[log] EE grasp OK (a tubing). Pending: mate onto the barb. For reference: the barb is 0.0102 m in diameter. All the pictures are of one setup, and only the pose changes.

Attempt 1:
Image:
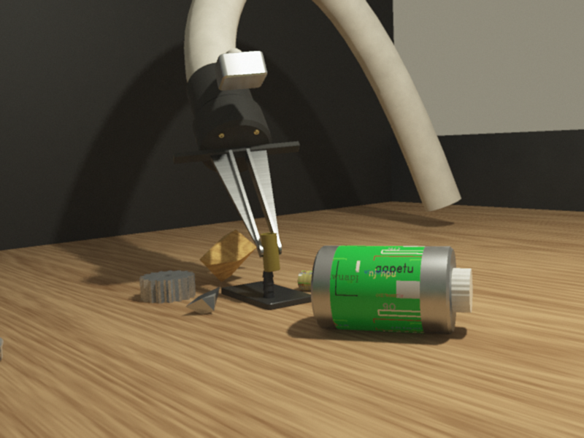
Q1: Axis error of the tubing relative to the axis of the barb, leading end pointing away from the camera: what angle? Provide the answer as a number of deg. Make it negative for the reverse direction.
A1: 1

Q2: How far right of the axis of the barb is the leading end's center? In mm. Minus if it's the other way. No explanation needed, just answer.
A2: 3.8
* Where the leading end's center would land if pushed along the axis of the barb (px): (272, 270)

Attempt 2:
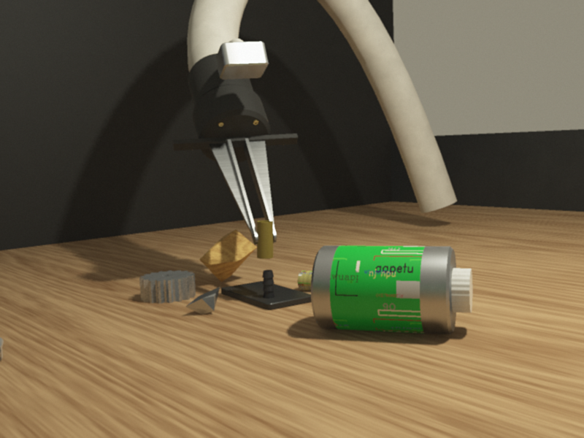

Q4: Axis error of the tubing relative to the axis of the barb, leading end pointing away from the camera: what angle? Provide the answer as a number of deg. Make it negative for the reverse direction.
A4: -1

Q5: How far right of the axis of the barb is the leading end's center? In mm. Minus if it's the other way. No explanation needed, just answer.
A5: -1.8
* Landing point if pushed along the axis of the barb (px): (265, 269)

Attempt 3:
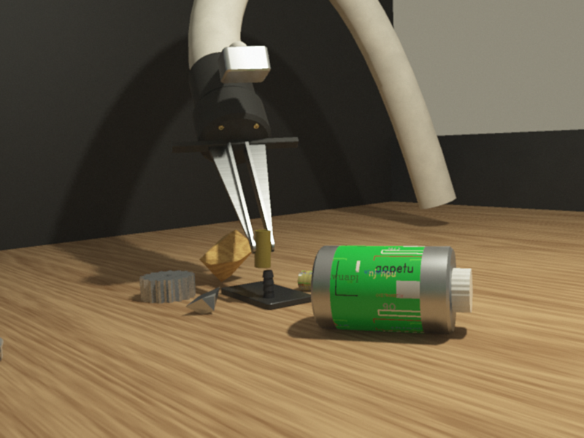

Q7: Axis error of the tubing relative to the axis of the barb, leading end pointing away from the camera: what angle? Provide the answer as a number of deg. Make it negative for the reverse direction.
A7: -1

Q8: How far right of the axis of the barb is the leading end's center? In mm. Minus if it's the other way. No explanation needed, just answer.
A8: -4.3
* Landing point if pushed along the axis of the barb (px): (262, 270)
